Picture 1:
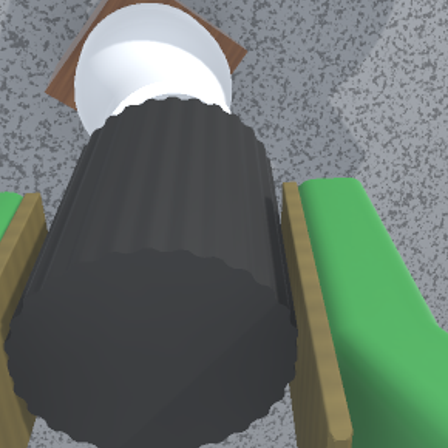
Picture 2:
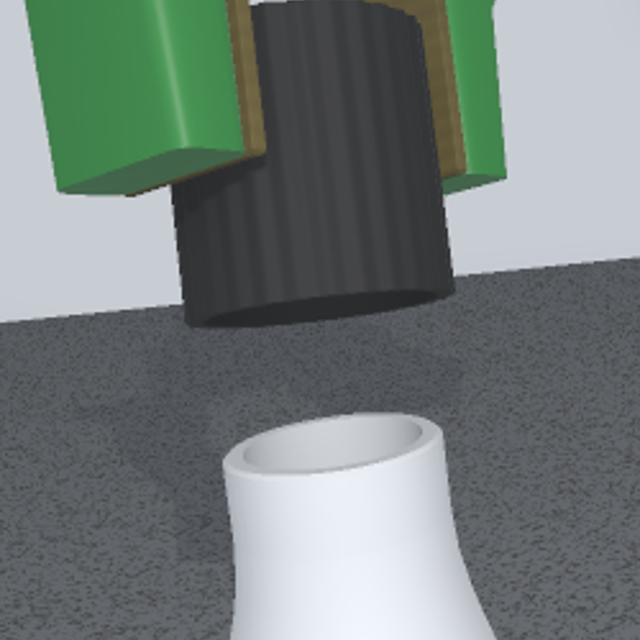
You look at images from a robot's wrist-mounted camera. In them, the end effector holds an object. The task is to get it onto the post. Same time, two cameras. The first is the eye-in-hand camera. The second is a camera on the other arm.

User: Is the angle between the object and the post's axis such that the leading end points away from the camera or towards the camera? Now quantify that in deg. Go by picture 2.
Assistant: Towards, 14.9 deg

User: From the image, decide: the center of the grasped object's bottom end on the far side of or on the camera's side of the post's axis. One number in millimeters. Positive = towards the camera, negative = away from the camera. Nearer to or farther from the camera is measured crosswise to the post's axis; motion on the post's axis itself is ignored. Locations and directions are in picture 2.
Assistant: -0.7
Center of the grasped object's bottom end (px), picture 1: (176, 182)
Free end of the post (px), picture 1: (172, 147)
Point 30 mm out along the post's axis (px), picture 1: (195, 226)
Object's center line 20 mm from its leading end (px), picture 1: (165, 277)
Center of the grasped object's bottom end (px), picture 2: (322, 309)
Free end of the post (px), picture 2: (333, 441)
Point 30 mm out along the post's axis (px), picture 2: (300, 185)
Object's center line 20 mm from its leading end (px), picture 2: (302, 139)
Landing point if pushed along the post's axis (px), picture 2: (339, 439)
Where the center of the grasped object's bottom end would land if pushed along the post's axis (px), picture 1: (167, 147)
